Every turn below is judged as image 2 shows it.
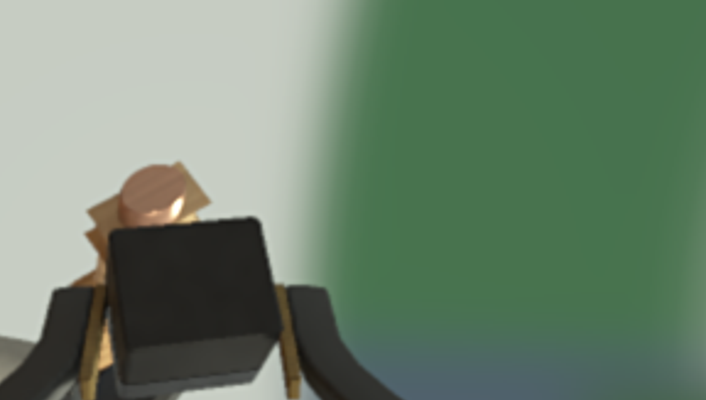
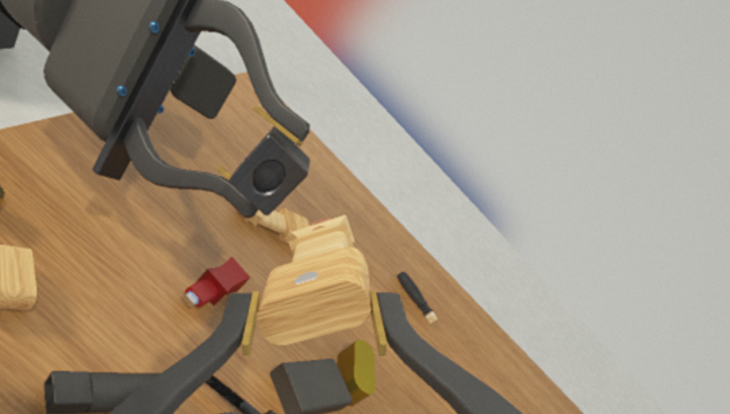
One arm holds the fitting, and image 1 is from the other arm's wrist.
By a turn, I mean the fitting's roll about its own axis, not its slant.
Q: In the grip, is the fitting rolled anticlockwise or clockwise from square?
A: Anticlockwise

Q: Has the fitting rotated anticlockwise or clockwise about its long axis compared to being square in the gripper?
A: Anticlockwise
